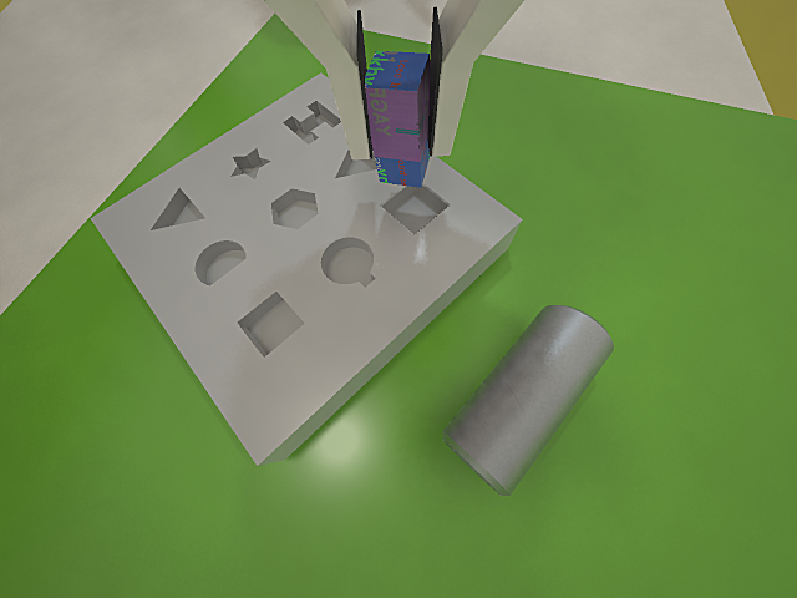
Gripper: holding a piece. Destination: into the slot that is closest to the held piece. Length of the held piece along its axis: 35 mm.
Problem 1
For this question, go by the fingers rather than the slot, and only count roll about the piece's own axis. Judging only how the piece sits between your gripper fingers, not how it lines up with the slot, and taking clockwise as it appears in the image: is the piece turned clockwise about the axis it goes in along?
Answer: Yes

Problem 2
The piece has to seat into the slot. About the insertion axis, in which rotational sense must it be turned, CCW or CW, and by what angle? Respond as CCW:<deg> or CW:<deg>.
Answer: CW:32

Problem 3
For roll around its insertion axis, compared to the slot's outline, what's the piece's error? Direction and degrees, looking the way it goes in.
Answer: Counterclockwise 32°

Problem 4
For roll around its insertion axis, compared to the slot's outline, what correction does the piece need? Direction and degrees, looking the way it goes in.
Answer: Clockwise 32°

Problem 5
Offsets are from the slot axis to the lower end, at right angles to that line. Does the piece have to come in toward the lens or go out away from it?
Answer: in

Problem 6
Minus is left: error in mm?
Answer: -3.2 mm

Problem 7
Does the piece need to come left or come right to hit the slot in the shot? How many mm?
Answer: Right, 3.2 mm

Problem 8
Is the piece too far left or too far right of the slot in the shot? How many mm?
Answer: Left, 3.2 mm

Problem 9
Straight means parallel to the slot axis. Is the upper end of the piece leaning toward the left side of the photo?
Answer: Yes

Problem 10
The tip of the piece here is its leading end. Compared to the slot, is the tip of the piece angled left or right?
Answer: Right.
